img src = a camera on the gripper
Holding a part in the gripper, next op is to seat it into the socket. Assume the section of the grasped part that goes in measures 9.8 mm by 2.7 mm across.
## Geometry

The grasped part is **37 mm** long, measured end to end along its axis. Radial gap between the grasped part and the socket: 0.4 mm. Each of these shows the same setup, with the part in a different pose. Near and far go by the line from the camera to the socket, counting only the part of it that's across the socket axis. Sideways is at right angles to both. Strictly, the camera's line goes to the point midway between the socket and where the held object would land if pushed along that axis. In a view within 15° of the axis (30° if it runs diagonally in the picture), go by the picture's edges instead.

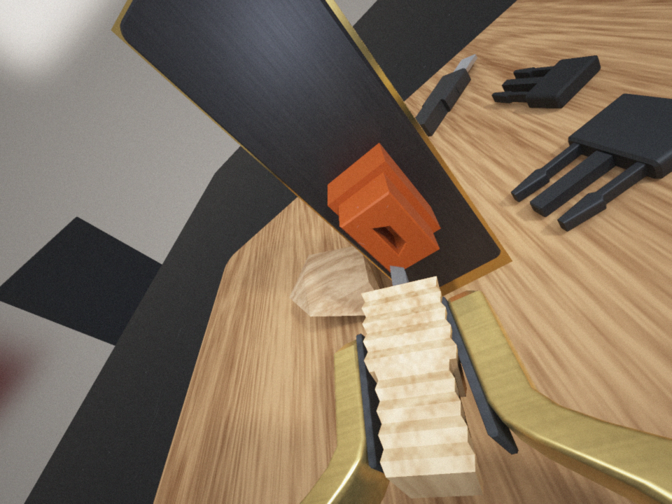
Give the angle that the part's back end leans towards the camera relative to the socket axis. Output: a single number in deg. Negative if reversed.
-1

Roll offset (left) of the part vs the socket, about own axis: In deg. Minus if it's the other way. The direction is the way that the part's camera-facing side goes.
-20

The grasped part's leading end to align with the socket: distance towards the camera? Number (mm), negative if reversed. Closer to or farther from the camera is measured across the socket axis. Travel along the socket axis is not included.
1.6
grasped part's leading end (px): x=401, y=278

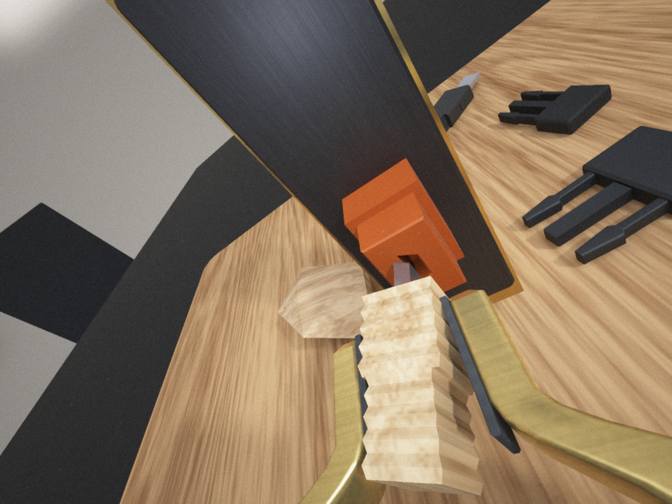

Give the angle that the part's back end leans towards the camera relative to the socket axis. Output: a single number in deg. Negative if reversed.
-6

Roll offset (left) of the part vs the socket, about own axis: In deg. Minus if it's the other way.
0

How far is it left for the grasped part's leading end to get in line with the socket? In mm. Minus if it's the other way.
-1.6
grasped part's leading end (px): x=410, y=272

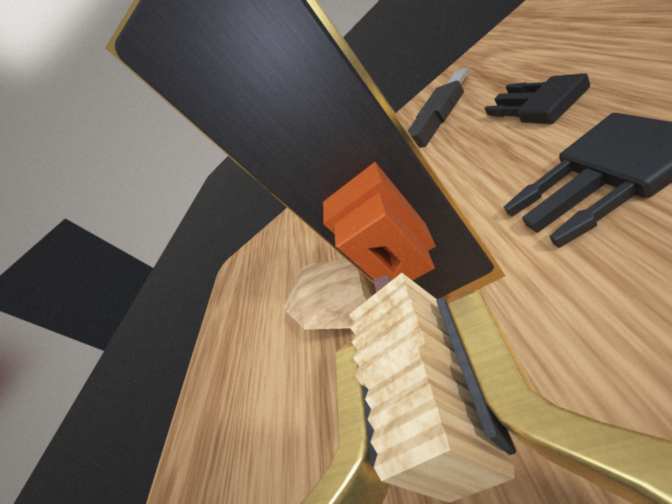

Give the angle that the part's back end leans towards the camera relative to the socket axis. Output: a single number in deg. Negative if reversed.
5

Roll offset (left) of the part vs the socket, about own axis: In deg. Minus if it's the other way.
7

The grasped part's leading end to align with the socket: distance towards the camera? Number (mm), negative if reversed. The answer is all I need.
0.2

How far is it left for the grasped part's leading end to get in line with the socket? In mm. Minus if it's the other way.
-0.3
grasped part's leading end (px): x=392, y=285
